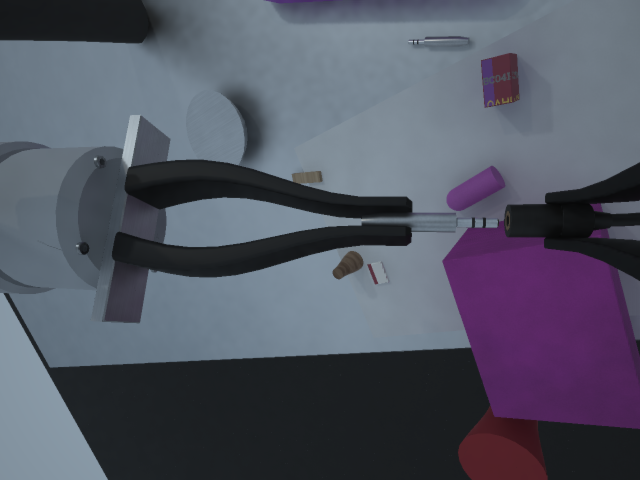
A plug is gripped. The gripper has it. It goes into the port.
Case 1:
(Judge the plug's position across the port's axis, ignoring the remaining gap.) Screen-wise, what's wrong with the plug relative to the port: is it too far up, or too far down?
It's too far down on the screen.

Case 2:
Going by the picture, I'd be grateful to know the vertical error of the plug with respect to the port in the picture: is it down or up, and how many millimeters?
Down, 0.7 mm

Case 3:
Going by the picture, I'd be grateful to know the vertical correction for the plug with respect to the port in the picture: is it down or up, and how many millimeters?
Up, 0.7 mm
